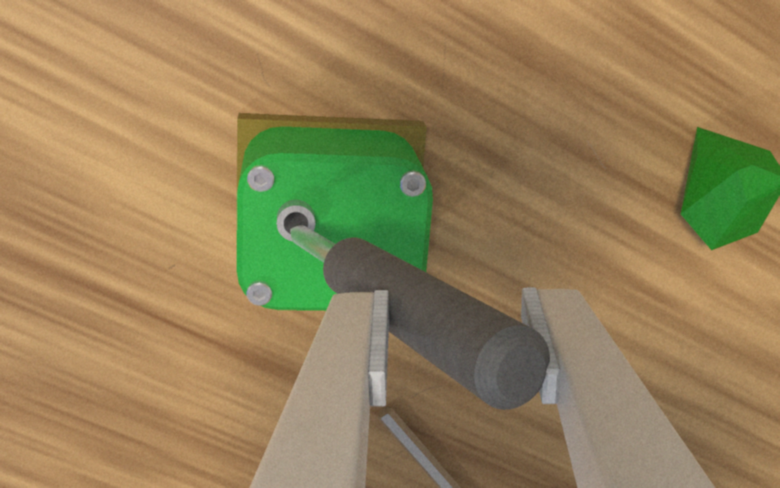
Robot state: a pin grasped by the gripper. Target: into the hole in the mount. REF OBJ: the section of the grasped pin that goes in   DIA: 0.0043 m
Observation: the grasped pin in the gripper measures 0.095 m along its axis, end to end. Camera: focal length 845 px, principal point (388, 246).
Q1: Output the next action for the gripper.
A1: Swing the pin's tail end 17° left and 9° to the far side, pivoting on its tip. Move the pin 1.0 mm right. Then push it straight in.
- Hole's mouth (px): (295, 223)
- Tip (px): (291, 229)
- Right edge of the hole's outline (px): (308, 223)
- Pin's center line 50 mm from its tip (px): (379, 284)
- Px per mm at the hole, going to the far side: 4.1
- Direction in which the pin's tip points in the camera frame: [-0.40, -0.20, 0.89]
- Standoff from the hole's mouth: 4.1 mm
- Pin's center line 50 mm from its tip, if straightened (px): (291, 332)
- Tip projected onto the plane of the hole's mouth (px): (291, 223)
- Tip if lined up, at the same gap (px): (296, 230)
